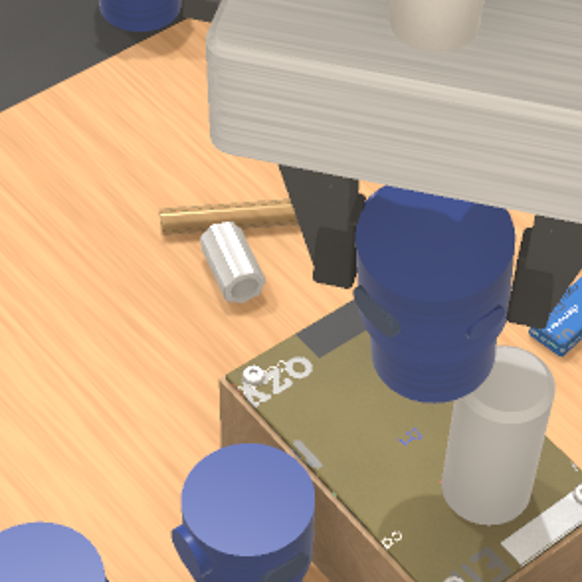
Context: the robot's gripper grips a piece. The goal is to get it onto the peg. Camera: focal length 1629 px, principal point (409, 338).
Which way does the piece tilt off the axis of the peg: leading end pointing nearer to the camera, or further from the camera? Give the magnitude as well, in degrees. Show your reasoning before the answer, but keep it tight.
If it were straight, the piece would be seen about 38° from end-on
It's seen about 33° from end-on
Its back end leans 38 - 33 = 5° nearer to the camera, so its leading end points further from the camera
Final answer: 5° further
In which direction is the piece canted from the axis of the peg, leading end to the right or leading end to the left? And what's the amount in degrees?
3° right
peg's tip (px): (507, 378)
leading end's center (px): (433, 350)
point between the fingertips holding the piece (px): (432, 290)
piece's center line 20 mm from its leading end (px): (434, 302)
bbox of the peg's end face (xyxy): [467, 346, 548, 412]
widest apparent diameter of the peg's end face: 82 px
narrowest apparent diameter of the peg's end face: 64 px
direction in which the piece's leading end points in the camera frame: [0.00, 0.55, 0.84]
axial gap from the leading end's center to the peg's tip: 5.4 mm
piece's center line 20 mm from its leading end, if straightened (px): (440, 296)
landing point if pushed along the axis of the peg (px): (431, 364)
